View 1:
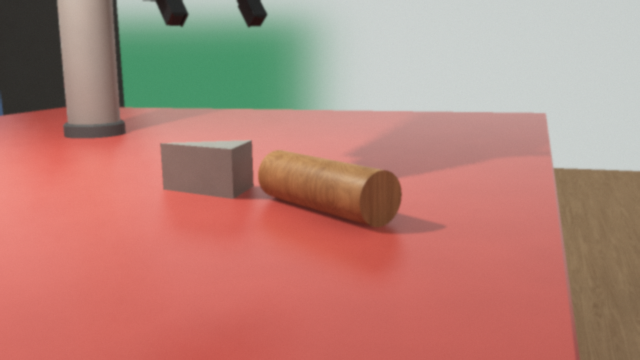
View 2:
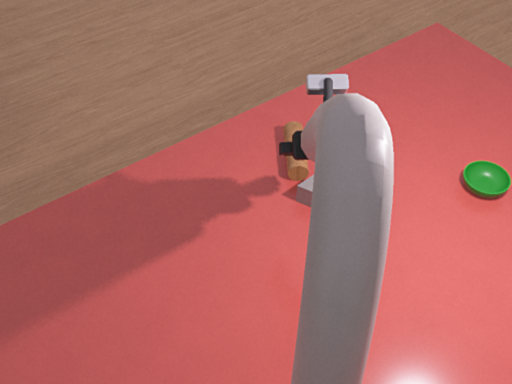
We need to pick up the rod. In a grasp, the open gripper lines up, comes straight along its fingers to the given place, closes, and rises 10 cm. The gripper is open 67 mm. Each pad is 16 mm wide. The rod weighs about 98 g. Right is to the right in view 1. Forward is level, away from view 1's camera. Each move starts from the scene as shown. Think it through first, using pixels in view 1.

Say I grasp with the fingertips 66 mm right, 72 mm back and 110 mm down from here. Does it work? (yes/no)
Open fingertips: (260, 160) and (325, 150)
Their height above the table: 39 mm
Way in: clear.
The fingers overlap it by 8 mm from their tips.
They meet a corner or a slope.
That's too steep for friction to hold.
Answer: no

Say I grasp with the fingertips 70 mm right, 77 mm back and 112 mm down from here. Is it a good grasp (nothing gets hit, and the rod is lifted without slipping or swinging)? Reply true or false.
Open fingertips: (264, 163) and (329, 153)
Their height above the table: 37 mm
Way in: clear.
The fingers overlap it by 11 mm from their tips.
They meet a corner or a slope.
That's too steep for friction to hold.
Answer: false

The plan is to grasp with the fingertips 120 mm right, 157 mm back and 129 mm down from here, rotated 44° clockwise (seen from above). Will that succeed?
Open fingertips: (319, 200) and (416, 200)
Their height above the table: 20 mm
Way in: clear.
The fingers overlap it by 33 mm from their tips.
They meet a corner or a slope.
That's too steep for friction to hold.
Answer: No.

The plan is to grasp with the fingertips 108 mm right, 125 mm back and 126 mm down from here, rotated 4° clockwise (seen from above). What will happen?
Open fingertips: (311, 192) and (382, 180)
Their height above the table: 23 mm
Way in: clear.
The fingers overlap it by 28 mm from their tips.
Width at the pads: 40 mm
Once gripped, the pads press on it head-on.
Weight: about 98 g
Center of mass: (324, 184)
The pads can hold that.
Answer: It's held firmly, and lifts cleanly.

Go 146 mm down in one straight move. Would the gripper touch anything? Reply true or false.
Path of the gripper's tip: (219, 21) to (227, 181)
Height above the table: 149 mm to 3 mm
After 103 mm, a finger hits the triangular plastic block at (189, 143).
Answer: true

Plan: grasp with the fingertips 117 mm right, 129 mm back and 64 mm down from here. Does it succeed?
Open fingertips: (324, 107) and (393, 101)
Their height above the table: 84 mm
Way in: clear.
Between the pads: nothing. They close 61 mm to the side of it.
Answer: No
